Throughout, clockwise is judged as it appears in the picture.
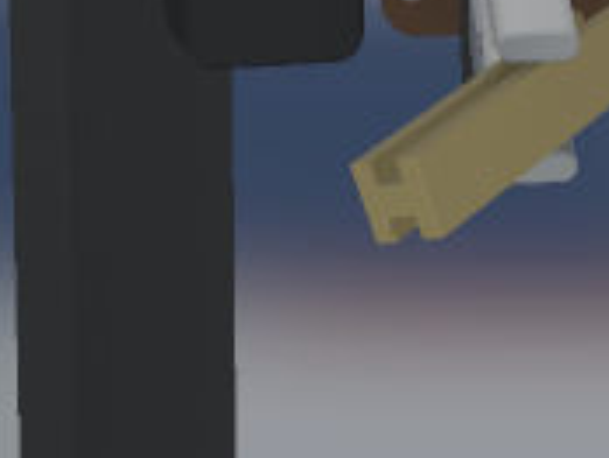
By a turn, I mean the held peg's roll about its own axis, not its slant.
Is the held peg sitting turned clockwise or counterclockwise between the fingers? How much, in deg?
20° counterclockwise
